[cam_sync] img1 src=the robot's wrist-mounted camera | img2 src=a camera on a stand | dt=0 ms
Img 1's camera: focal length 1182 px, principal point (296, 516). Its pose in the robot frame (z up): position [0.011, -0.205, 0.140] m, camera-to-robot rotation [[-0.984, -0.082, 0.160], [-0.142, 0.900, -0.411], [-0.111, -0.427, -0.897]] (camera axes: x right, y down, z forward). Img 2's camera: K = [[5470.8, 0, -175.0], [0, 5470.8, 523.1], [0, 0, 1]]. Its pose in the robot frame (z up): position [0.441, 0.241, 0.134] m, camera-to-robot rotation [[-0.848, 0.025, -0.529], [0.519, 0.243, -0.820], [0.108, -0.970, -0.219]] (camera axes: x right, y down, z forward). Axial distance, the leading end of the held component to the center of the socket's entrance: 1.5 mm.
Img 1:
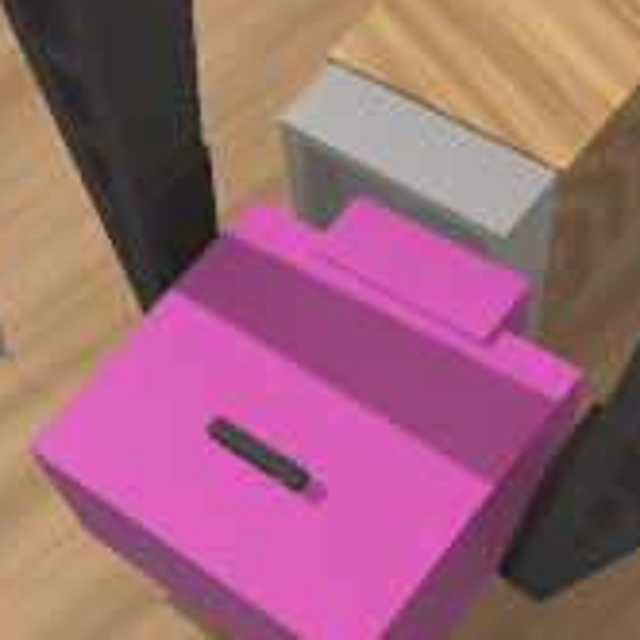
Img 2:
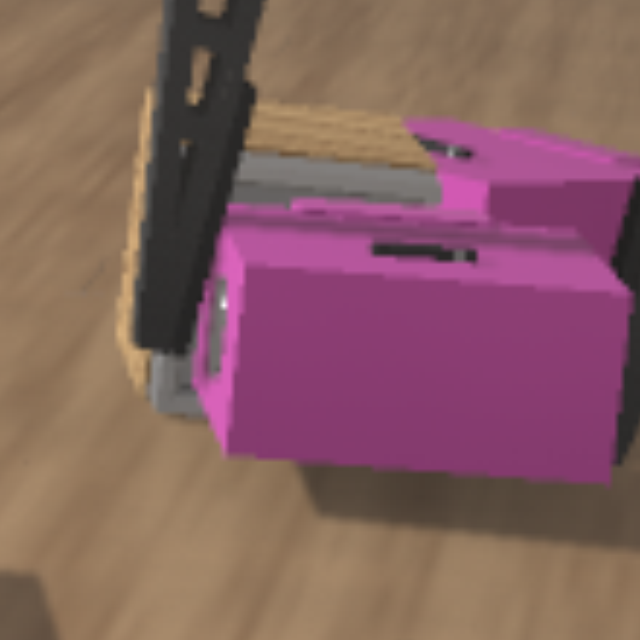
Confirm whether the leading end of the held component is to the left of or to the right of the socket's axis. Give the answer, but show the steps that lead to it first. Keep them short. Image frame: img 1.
Leading end at (446, 297), socket at (391, 262)
Gap along the axis ≈ 1.5 mm
Pushed straight in, it lands at (453, 288)
Its miss has a component of 64.0 px to the right
Scale that way ≈ 7.95 px/mm
Offset = 64.0 / 7.95 = 8.1 mm
Answer: right

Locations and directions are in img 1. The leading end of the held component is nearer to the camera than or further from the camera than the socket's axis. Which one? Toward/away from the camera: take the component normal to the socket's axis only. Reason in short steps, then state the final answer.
Img 1: leading end at (446, 297), socket at (391, 262)
Img 2: leading end at (377, 296), socket at (298, 299)
Let g be the gap along the axis, d the offset away from img 1's camera, and s the offset to the right in img 1
s ≈ 8.1 mm
In img 1 it looks -1.3 mm out along the axis: 0.88 g + 0.47 d - 0.01 s = -1.3
In img 2 it looks 8.6 mm across the axis (right is positive): -0.88 d + 0.48 s = 8.6
Solving: g = 1.5 mm, d = -5.4 mm
Answer: nearer

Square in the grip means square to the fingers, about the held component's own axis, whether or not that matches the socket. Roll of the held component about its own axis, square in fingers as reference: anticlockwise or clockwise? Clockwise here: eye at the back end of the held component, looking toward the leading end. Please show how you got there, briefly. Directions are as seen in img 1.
Across its leading end, its midline runs from (372, 257) to (524, 338)
Square in the fingers, that would run from (372, 248) to (523, 346)
So it's rolled about 9° anticlockwise
Answer: anticlockwise
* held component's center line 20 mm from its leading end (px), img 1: (349, 413)
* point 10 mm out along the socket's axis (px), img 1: (344, 316)
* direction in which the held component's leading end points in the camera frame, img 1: [0.61, -0.74, 0.27]
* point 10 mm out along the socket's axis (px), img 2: (307, 313)
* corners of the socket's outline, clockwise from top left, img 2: (205, 182), (419, 204), (390, 414), (179, 392)
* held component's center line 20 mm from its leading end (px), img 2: (397, 327)
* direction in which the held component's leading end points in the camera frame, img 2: [-0.03, -0.23, 0.97]
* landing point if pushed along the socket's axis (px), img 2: (375, 294)

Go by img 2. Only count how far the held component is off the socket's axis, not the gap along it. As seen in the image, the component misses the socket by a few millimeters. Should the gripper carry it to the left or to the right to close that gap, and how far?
To the left, 9.7 mm

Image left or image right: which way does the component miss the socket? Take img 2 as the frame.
Image right
